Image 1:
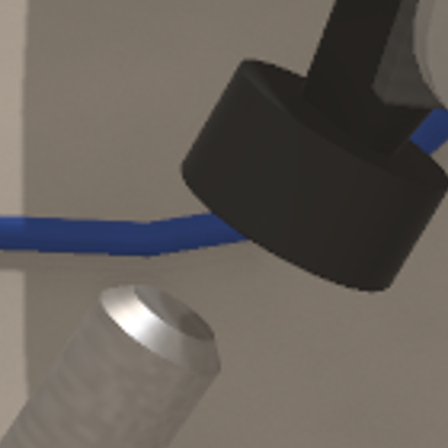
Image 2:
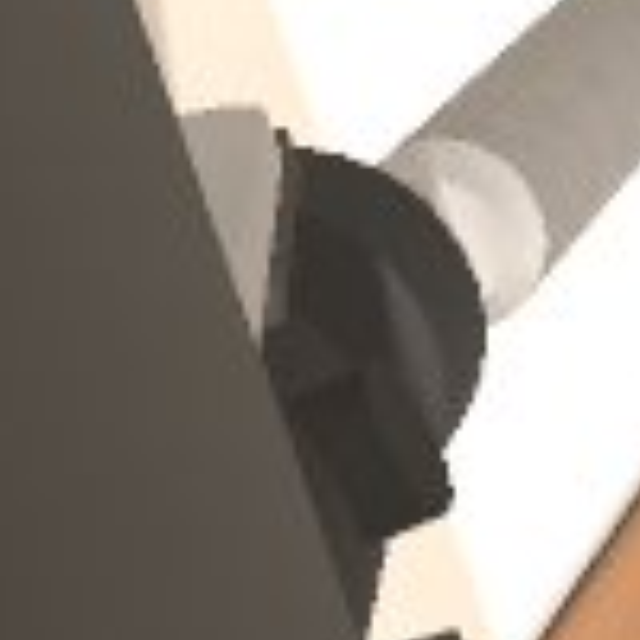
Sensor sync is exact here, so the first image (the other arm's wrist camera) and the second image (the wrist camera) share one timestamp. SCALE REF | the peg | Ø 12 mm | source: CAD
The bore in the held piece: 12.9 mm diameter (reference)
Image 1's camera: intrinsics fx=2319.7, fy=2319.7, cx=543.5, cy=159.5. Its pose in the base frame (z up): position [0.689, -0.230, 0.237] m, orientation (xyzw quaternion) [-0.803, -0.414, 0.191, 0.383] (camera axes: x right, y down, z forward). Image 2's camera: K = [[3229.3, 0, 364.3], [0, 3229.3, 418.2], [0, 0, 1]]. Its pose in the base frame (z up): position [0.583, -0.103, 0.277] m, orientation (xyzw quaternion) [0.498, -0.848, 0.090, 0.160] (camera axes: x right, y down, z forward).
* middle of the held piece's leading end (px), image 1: [285, 227]
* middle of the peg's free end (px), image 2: [437, 246]
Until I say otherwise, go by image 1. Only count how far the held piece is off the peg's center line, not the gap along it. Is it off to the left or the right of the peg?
right
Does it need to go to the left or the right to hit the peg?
left
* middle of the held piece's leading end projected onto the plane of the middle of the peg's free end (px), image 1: [214, 329]
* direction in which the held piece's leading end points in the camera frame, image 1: [-0.52, 0.84, 0.16]
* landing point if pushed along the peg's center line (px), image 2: [368, 264]
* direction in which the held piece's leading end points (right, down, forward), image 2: [0.24, -0.35, 0.90]
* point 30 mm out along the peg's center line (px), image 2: [265, 425]
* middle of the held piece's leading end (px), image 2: [308, 322]
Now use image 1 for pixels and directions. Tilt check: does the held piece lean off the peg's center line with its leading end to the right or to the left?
right
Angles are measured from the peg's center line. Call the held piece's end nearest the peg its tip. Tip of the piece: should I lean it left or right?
Left.
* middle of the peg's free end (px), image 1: [174, 312]
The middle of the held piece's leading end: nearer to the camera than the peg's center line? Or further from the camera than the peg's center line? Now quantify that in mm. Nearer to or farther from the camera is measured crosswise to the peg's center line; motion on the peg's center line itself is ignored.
2.7 mm further
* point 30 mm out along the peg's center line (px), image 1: [374, 20]
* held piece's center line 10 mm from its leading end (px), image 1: [344, 127]
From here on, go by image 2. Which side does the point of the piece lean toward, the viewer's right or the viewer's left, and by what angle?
The viewer's left, 4°
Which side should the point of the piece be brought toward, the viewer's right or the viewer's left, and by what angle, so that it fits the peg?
The viewer's right, 4°
